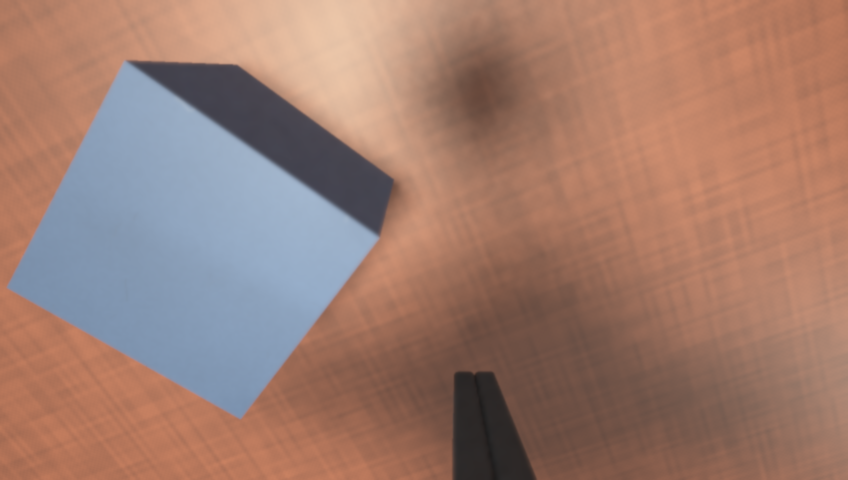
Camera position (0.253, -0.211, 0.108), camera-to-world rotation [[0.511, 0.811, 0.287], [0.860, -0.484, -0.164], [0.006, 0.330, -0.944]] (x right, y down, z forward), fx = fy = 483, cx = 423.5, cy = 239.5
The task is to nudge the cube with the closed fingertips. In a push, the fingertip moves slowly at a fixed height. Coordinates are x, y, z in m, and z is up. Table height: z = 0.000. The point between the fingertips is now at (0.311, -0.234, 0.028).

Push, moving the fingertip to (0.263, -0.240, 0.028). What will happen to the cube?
It slides, and turns counterclockwise by about 30° (seen from above).
